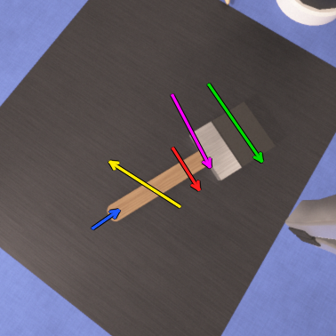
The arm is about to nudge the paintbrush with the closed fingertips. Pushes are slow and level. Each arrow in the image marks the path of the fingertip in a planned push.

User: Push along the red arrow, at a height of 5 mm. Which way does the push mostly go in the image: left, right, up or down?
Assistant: down

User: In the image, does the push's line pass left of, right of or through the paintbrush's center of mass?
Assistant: Left of it

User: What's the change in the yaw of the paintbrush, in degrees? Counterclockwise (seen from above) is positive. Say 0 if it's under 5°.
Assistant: 32
